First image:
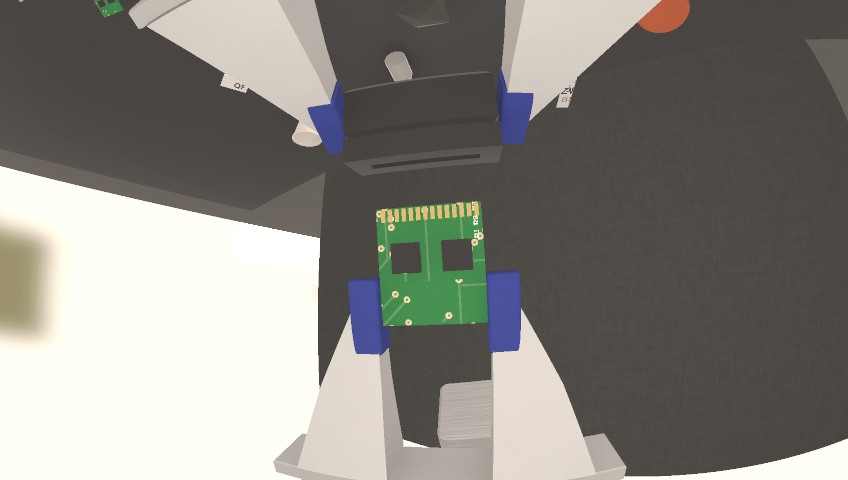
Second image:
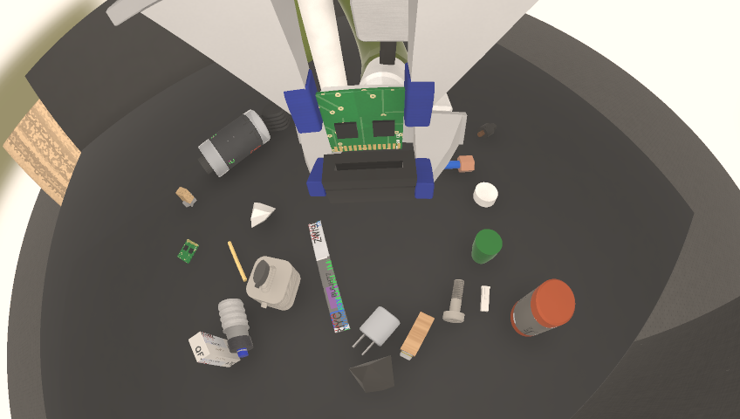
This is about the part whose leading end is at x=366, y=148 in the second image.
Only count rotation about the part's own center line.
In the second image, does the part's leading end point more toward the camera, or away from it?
Away
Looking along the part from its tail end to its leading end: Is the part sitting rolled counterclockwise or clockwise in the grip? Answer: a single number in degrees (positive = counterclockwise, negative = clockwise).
0
